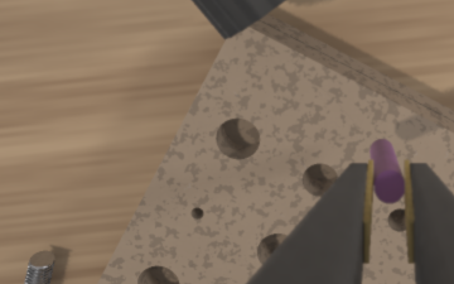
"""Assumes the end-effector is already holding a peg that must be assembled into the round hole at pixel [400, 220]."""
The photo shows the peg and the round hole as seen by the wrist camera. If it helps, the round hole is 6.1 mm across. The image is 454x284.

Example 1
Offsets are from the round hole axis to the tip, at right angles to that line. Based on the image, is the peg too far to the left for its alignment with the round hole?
Yes
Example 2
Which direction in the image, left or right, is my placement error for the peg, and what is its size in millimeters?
Left, 4.0 mm
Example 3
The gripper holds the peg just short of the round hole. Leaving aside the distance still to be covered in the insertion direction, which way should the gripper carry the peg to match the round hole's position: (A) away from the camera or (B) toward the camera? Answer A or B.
A
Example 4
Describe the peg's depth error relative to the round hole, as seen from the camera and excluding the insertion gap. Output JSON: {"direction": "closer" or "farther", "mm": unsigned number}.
{"direction": "closer", "mm": 23.5}
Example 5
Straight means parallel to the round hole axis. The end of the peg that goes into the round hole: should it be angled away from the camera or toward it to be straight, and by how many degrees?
Toward the camera, 19.3°
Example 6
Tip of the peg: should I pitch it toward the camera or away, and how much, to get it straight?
Toward, 19.3°
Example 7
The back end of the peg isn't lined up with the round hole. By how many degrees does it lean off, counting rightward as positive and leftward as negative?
+3.4°
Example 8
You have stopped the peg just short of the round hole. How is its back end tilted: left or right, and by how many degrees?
Right, 3.4°
